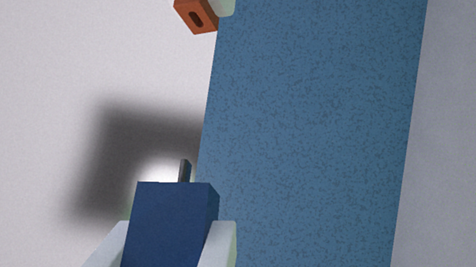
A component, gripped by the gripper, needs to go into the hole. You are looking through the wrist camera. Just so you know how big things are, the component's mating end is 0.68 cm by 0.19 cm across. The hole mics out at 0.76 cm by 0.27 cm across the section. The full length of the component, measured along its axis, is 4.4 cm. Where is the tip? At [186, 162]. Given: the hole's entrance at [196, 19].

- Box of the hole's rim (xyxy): [188, 11, 204, 27]
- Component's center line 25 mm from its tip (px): [172, 262]
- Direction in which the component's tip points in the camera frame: [0.02, -0.90, 0.43]
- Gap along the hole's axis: 45.6 mm
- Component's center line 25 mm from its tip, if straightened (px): [174, 262]

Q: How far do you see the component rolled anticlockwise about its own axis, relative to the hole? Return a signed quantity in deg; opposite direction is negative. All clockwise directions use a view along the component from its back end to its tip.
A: -14.2

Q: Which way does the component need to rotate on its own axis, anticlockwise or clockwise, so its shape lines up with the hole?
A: Anticlockwise

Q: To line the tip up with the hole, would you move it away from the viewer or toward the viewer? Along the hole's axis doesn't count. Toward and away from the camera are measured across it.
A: Toward

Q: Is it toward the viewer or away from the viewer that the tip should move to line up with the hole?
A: Toward
